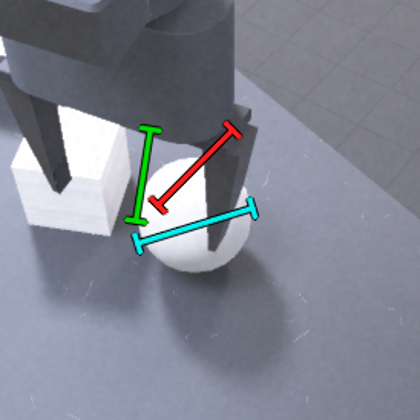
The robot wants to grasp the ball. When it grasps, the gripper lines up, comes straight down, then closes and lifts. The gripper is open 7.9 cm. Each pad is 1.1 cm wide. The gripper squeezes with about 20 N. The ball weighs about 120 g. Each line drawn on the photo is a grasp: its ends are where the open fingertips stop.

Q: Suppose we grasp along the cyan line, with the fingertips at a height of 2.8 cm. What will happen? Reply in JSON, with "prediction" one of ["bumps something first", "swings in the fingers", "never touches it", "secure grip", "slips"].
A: {"prediction": "secure grip"}
